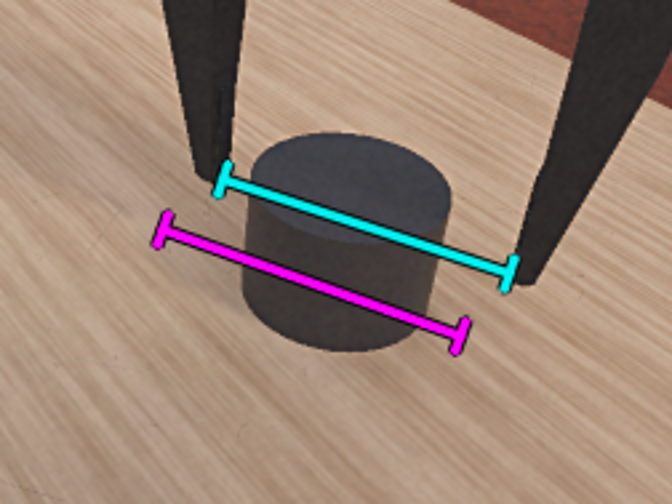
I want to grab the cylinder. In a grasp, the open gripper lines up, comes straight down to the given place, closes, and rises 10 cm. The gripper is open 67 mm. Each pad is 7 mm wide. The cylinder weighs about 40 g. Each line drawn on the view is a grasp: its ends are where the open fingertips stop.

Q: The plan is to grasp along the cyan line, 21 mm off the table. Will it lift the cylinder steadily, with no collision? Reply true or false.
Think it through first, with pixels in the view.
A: Open fingertips: (222, 179) and (509, 273)
Way in: clear.
The fingers overlap it by 9 mm from their tips.
Width at the pads: 43 mm
Once gripped, the pads press on it head-on.
Weight: about 40 g
Center of mass: (341, 237), 2 mm horizontally from the middle of where it's gripped
The pads can hold that.
Answer: true
